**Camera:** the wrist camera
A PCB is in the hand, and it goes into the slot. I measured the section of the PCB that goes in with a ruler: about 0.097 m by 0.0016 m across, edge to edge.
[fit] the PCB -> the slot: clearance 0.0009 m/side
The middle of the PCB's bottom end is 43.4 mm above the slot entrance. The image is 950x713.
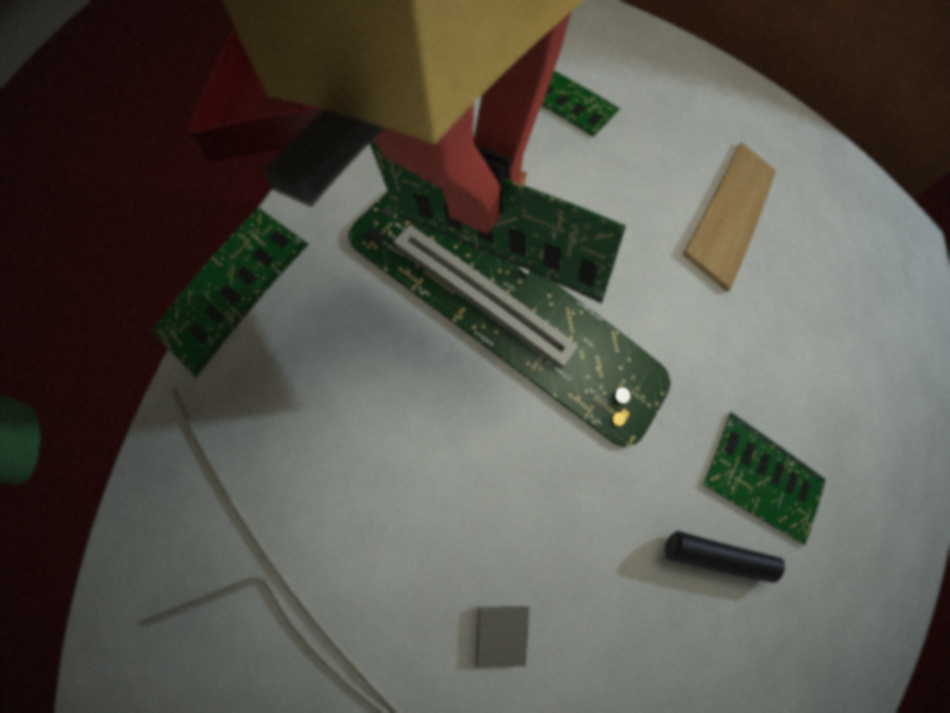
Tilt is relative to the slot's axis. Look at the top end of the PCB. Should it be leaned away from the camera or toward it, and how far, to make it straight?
Toward the camera, 3.9 degrees

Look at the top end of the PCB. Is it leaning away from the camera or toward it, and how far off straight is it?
Away from the camera, 3.9 degrees

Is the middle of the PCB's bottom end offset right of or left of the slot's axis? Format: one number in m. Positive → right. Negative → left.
0.000

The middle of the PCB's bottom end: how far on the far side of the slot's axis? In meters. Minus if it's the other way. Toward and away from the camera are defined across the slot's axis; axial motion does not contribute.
-0.003

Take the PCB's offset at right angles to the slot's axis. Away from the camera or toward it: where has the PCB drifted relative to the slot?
Toward it

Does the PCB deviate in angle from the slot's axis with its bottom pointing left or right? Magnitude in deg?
Right, 11.6°

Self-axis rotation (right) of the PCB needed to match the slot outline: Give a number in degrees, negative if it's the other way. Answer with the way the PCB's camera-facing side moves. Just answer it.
-6.6

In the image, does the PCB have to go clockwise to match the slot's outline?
Yes.

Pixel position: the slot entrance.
[483, 290]

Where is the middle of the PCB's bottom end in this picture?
[492, 253]

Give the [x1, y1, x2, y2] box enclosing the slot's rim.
[407, 236, 563, 351]

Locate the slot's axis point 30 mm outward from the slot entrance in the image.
[490, 262]

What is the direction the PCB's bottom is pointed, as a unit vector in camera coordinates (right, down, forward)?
[0.10, 0.37, 0.92]

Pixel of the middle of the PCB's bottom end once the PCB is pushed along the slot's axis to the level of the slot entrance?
[482, 296]
